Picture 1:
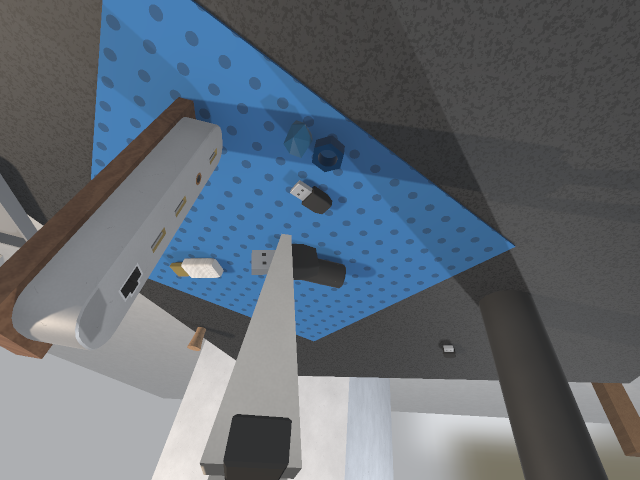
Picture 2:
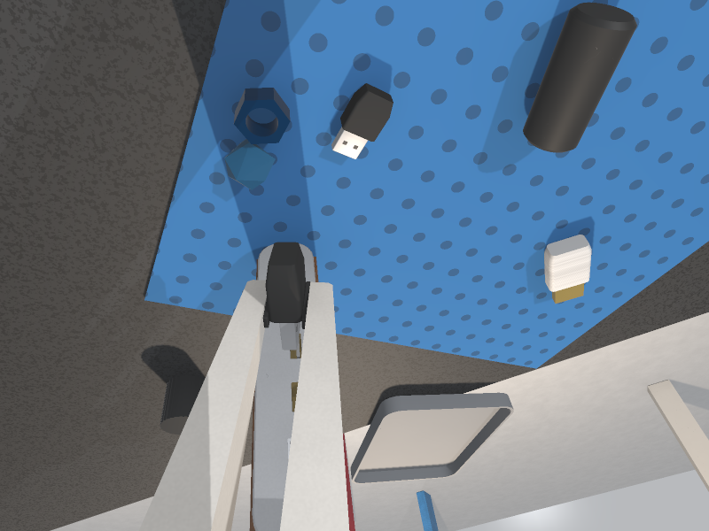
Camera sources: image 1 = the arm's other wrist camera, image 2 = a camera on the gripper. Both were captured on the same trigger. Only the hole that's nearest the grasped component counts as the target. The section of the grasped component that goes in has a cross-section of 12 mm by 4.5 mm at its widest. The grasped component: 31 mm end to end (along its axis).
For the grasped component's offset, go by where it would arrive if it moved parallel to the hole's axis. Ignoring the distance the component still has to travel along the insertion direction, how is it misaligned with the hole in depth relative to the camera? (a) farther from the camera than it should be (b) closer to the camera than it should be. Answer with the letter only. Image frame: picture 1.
b

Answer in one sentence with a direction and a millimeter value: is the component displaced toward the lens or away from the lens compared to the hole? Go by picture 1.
It is displaced 2 mm toward the lens.

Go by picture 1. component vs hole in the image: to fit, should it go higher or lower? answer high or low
high

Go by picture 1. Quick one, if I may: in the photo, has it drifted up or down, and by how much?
Down, 1 mm

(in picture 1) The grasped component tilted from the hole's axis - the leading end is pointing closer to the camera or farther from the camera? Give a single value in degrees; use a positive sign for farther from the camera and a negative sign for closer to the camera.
-7

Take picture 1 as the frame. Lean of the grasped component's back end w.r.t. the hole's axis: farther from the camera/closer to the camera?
Farther

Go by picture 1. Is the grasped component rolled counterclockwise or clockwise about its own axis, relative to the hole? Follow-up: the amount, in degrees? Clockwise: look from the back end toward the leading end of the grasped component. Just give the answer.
Clockwise, 8°

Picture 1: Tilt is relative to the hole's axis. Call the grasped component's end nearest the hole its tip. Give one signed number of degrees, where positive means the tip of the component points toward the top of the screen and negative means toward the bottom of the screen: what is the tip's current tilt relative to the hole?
-13
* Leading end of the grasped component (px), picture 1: (251, 262)
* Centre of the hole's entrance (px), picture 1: (158, 239)
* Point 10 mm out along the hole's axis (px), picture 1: (180, 244)
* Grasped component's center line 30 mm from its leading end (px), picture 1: (314, 261)
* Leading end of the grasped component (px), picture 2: (291, 337)
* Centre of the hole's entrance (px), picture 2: (297, 396)
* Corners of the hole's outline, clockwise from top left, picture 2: (291, 382), (303, 381), (305, 411), (292, 412)
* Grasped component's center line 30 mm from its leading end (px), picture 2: (284, 255)
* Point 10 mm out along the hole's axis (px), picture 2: (297, 383)
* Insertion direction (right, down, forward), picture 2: [-0.06, 0.69, 0.72]
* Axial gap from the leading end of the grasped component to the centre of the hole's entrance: 44 mm
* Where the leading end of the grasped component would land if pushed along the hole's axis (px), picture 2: (295, 401)
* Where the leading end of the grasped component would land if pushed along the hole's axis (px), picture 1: (156, 241)

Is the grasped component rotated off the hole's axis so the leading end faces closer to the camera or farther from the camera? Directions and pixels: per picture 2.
Closer

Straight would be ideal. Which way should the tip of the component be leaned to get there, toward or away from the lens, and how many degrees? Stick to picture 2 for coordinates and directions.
Away from the lens, 15°
